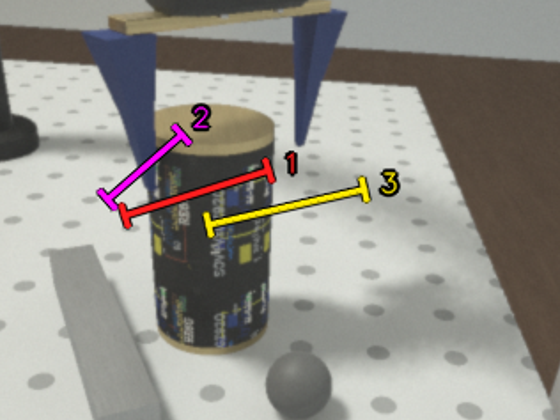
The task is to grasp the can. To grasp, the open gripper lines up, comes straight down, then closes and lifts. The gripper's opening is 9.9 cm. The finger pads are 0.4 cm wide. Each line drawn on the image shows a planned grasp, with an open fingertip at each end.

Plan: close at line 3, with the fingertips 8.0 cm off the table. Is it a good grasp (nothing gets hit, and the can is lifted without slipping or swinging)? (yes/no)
no
